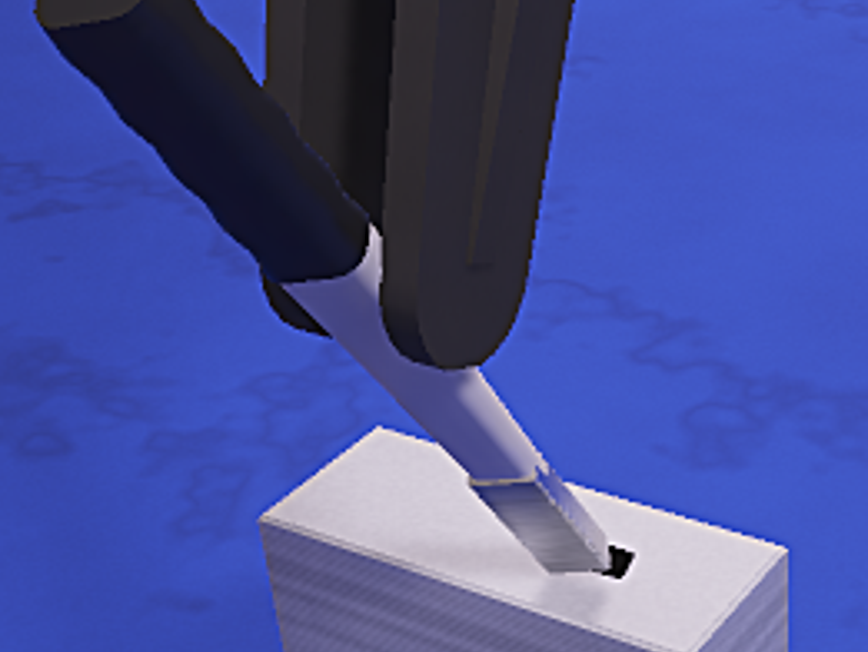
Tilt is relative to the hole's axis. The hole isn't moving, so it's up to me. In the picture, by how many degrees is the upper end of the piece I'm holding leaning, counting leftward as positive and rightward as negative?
18°
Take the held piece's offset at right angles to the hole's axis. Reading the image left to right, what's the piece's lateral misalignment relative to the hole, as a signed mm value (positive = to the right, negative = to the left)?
-1.9 mm
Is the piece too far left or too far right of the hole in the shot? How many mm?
Left, 1.9 mm
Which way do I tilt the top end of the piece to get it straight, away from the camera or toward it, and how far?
Away from the camera, 28 degrees
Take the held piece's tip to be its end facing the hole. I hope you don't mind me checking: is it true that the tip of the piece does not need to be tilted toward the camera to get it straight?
No
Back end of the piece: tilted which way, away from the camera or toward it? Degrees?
Toward the camera, 28°
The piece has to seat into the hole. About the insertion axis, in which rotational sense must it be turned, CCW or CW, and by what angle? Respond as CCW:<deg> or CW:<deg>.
CW:21
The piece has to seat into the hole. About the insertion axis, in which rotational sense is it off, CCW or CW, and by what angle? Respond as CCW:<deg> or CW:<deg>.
CCW:21
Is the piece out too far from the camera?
No
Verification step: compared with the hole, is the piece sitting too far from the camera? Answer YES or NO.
NO
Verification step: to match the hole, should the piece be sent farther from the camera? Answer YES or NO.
YES
